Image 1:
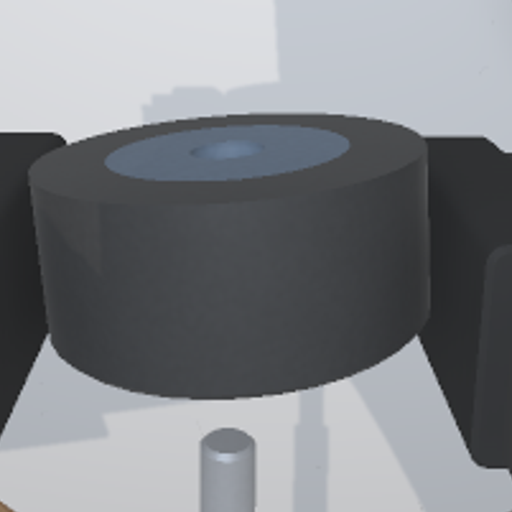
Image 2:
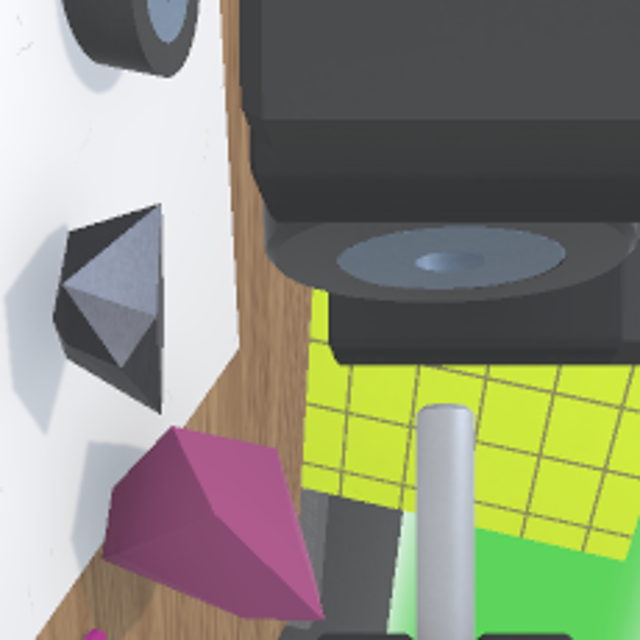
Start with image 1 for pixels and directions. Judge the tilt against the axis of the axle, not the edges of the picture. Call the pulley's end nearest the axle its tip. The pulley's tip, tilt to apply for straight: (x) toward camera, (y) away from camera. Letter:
y
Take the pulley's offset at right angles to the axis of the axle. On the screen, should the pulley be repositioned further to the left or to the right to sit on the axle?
It should be repositioned further to the left.
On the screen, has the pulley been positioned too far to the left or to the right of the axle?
It has been positioned too far to the right.
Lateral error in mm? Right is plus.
1 mm
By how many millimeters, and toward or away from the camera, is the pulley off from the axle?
1 mm toward the camera.
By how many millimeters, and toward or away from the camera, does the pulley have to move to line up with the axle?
1 mm away from the camera.
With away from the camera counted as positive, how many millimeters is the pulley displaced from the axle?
-1 mm
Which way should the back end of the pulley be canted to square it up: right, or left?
It should be canted right.
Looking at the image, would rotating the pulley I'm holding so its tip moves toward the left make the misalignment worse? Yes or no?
No
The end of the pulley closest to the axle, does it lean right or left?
It leans right.
